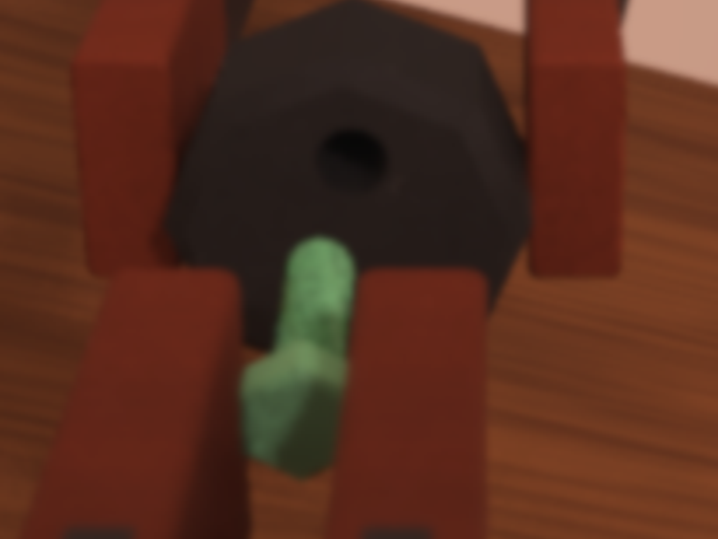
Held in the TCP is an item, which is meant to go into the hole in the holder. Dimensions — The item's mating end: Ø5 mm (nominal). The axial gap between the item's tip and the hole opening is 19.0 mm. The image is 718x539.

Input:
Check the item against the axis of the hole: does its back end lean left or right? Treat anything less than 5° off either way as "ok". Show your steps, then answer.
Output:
Leading end at [320, 267]
20 mm back along its center line: [303, 397]
If it were straight, that would be at [298, 401]
The difference has a component of 4.7 px right
At about 14.56 px/mm, that's 4.7 / 14.56 = 0.3 mm
Its back end leans asin(0.3 / 20) = 1° that way, so its leading end points left
Final answer: ok
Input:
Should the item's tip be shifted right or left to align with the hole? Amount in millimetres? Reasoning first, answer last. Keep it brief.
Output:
Leading end at [320, 267], hole at [352, 161]
Gap along the axis ≈ 19.0 mm
Pushed straight in, it lands at [337, 164]
Its miss has a component of 14.1 px left
Scale that way ≈ 11.77 px/mm
Offset = 14.1 / 11.77 = 1.2 mm
Final answer: right, 1.2 mm
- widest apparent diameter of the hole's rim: 73 px
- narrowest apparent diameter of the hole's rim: 66 px
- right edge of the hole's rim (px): [388, 167]
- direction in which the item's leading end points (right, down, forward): [-0.02, -0.40, 0.92]
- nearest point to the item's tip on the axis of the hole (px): [336, 265]
